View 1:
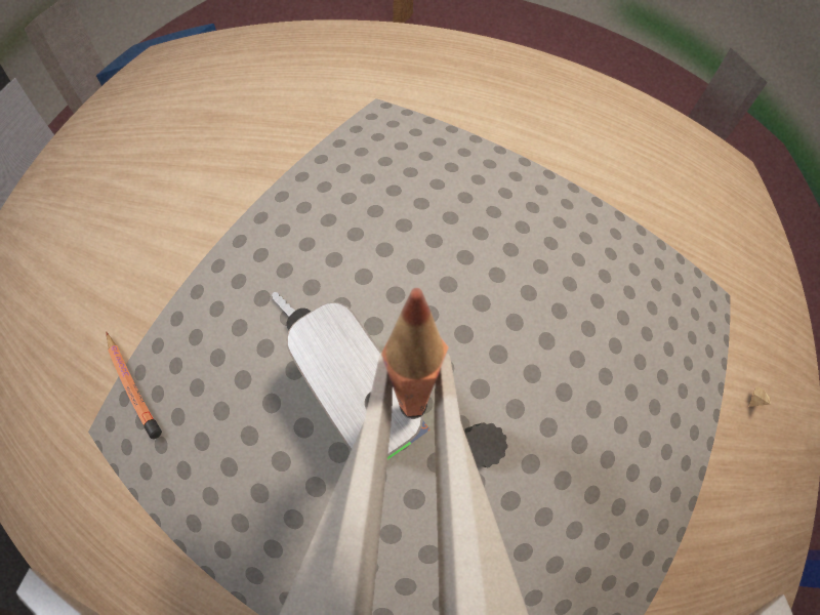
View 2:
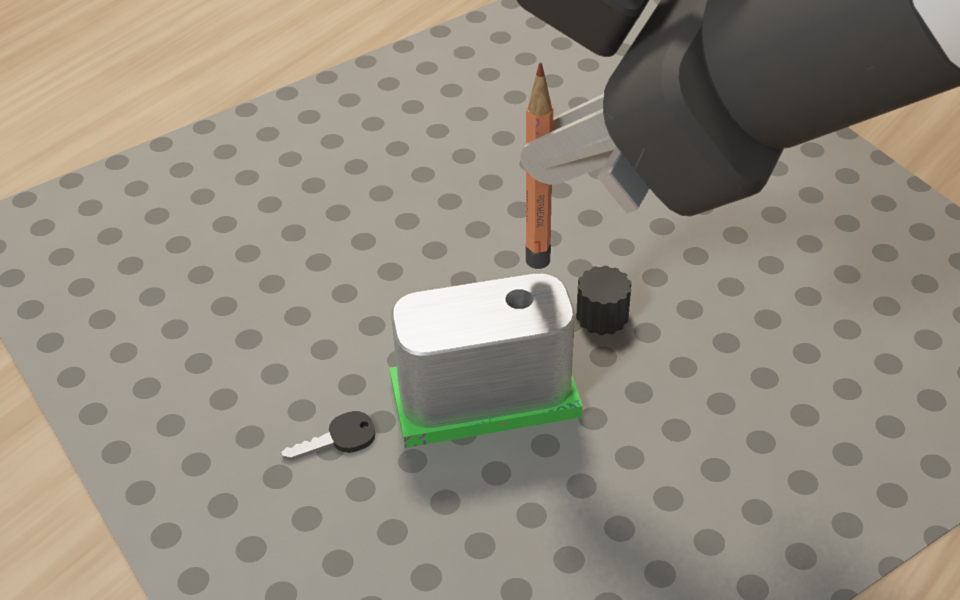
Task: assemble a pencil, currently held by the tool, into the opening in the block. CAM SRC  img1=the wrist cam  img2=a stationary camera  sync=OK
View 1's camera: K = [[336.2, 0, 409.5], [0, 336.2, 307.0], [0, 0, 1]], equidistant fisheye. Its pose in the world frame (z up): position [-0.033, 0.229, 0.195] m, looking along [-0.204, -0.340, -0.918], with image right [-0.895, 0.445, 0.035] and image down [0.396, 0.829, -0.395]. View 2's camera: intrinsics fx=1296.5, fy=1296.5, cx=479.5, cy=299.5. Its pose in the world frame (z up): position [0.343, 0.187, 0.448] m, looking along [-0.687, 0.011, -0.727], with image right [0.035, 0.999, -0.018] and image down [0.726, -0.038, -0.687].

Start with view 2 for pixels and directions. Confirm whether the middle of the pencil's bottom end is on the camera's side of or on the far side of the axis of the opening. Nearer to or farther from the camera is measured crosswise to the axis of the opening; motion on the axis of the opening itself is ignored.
far side

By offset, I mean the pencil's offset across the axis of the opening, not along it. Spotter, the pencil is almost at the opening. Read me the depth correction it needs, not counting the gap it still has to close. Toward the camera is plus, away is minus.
+12.4 mm

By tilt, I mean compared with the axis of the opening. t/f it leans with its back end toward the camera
true

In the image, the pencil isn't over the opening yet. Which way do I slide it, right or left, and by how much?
Left, 7.7 mm
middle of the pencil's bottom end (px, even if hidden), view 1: x=413, y=406
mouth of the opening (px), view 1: x=378, y=402
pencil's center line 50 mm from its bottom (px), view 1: x=413, y=386
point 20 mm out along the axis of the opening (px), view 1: x=375, y=396
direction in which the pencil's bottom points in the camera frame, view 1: [0.01, 0.39, 0.92]
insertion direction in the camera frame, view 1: [-0.03, 0.39, 0.92]
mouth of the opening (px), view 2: x=519, y=299
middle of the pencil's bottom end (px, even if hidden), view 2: x=538, y=261
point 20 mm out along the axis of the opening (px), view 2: x=519, y=265
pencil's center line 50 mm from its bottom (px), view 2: x=539, y=175
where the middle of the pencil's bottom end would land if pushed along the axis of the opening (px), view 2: x=537, y=278
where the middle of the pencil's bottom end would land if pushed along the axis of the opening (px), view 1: x=412, y=408

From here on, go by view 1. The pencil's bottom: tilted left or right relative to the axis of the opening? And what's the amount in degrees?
right, 2°

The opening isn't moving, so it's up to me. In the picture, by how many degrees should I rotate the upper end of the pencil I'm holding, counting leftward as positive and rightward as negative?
-2°
